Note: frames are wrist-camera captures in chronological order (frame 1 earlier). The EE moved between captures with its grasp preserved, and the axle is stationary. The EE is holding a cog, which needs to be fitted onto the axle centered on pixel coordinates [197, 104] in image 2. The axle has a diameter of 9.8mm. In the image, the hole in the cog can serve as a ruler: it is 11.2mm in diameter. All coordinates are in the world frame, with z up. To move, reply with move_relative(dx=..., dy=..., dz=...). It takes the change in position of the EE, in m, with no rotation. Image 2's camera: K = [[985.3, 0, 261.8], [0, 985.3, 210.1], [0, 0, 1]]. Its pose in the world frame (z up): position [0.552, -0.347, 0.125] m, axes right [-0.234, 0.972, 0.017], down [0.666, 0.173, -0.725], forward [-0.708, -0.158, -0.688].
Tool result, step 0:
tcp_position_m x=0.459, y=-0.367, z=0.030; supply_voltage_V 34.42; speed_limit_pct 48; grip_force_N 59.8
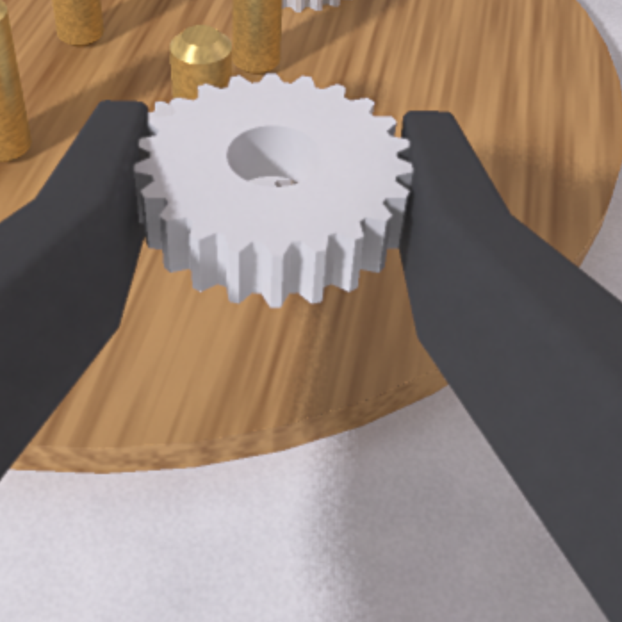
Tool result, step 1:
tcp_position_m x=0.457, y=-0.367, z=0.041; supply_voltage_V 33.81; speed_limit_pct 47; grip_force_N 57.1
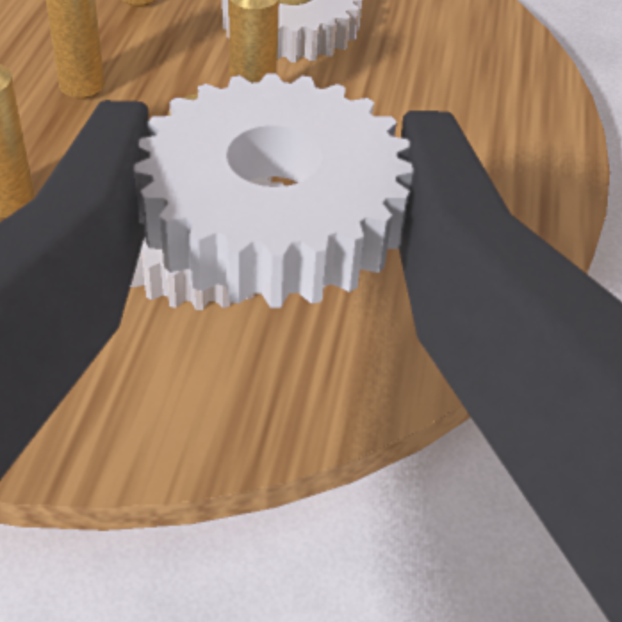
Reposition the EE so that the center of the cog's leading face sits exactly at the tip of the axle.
move_relative(dx=-0.036, dy=-0.020, dz=-0.015)

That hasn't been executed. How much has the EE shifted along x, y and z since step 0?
x=-0.002, y=0.000, z=0.011

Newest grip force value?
57.1 N

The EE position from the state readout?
x=0.457, y=-0.367, z=0.041

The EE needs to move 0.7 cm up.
move_relative(dx=0.000, dy=0.000, dz=0.007)
